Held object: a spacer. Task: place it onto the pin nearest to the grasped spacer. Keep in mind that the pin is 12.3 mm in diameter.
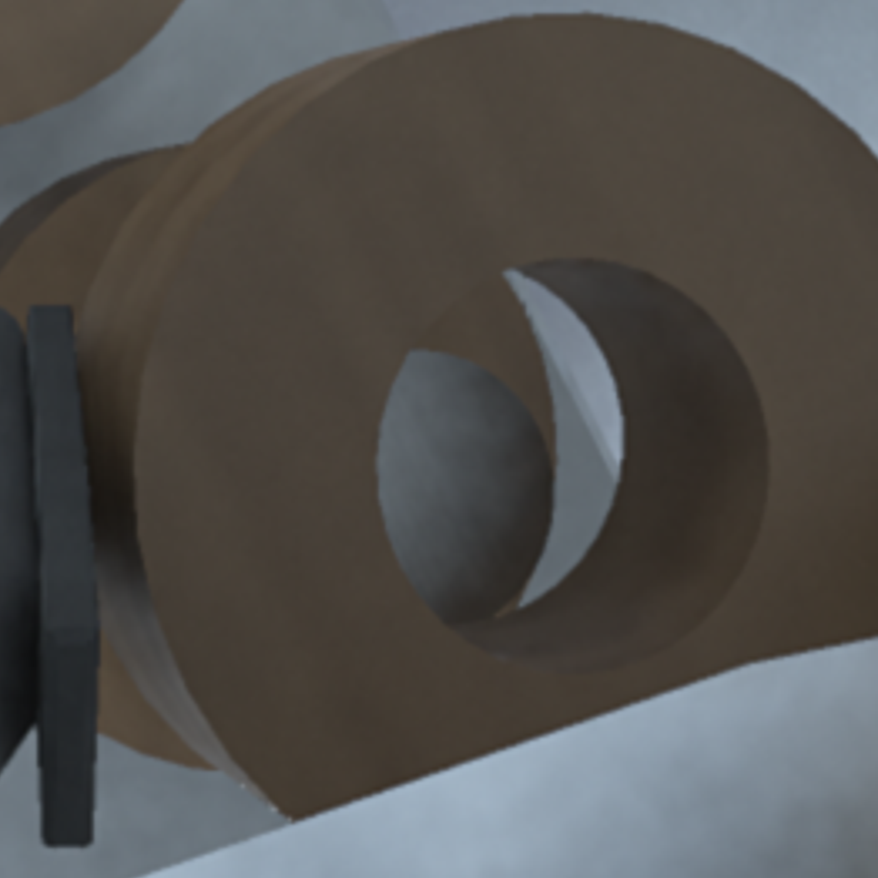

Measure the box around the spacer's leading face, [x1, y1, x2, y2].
[60, 43, 818, 839]

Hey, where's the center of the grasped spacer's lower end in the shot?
(449, 440)

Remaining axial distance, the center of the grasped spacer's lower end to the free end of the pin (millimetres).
3.6 mm

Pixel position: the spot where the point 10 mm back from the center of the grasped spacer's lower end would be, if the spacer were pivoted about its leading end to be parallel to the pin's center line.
(547, 459)

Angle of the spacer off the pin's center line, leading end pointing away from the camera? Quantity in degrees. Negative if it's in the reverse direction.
0

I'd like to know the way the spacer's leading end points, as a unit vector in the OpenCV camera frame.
[-0.17, 0.03, 0.99]

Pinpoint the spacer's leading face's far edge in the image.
(812, 524)

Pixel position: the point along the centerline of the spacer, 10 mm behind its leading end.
(547, 459)

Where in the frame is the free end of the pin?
(416, 496)

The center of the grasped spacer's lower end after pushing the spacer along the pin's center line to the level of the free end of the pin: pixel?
(419, 434)

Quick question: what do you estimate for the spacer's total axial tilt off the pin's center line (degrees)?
0°
